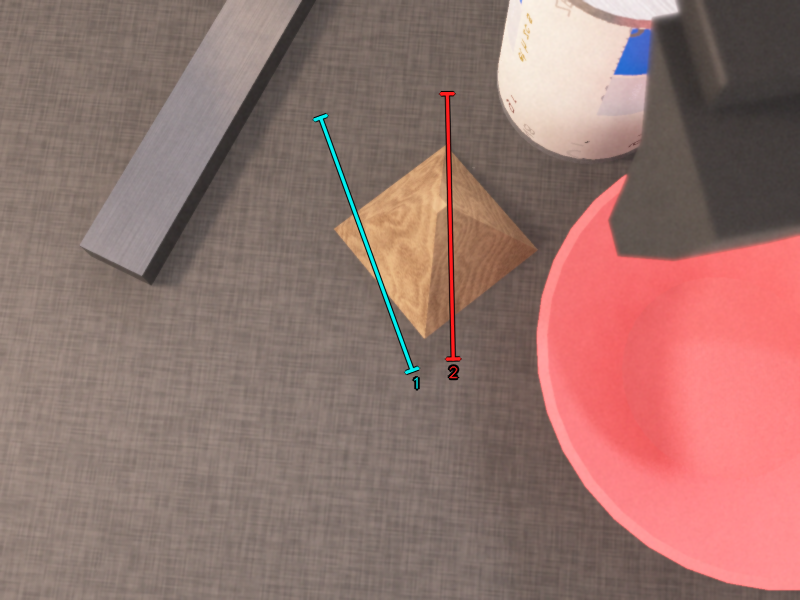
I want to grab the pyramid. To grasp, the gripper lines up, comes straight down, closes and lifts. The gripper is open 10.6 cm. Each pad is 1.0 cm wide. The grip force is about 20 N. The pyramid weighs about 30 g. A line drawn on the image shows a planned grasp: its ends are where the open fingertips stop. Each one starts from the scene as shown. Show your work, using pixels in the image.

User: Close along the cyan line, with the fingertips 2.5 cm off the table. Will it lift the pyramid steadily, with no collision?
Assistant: Open fingertips: (320, 117) and (412, 370)
Way in: clear.
Between the pads: nothing. They close 0.8 cm to the side of it.
Answer: No.

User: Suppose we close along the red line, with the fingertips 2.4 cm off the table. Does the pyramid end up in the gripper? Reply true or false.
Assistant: Open fingertips: (447, 93) and (453, 358)
Way in: clear.
The fingers overlap it by 1.7 cm from their tips.
They meet a corner or a slope.
That's too steep for friction to hold.
Answer: false
